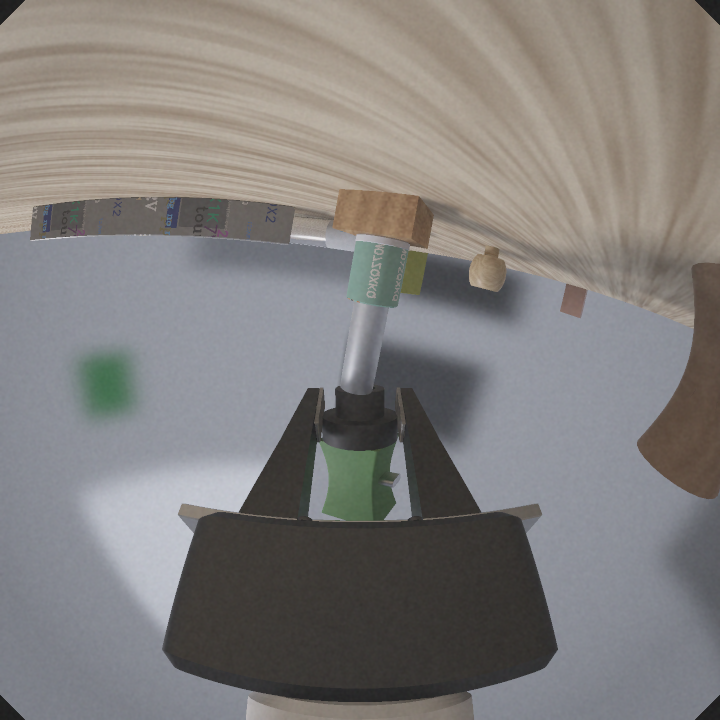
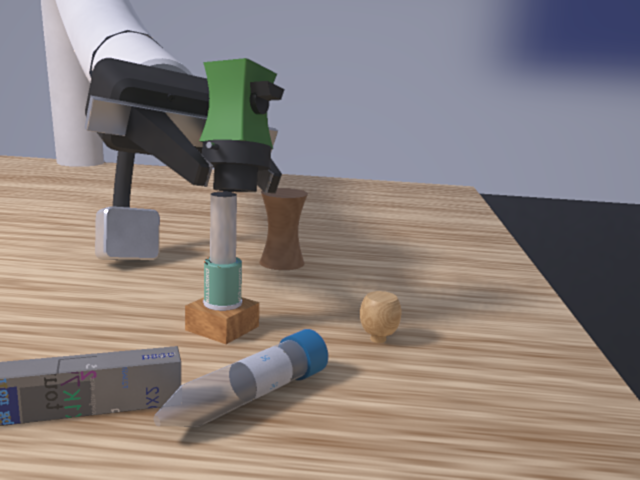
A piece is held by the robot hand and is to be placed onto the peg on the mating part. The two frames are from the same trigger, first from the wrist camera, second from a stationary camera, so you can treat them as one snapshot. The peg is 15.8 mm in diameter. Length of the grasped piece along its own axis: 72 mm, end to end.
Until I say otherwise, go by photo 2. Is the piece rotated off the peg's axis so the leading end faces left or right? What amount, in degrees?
2° left
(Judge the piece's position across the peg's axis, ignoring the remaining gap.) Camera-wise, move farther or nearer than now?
Farther
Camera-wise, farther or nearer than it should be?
Nearer
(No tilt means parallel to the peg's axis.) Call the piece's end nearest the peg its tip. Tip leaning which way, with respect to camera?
Toward the camera.
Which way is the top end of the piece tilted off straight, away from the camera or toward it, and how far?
Away from the camera, 16 degrees
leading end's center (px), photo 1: (359, 387)
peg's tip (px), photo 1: (356, 387)
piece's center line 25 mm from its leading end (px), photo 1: (359, 433)
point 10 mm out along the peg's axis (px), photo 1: (352, 405)
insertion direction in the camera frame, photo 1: [0.17, -0.93, -0.31]
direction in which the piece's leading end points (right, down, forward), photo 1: [0.00, -1.00, -0.09]
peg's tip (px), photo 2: (223, 194)
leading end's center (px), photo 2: (234, 190)
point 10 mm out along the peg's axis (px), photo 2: (223, 177)
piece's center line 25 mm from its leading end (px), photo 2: (237, 148)
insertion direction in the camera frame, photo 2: [-0.05, 0.96, 0.28]
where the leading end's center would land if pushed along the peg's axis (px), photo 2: (234, 197)
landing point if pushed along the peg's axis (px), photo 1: (361, 380)
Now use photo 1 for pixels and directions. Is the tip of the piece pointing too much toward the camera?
No
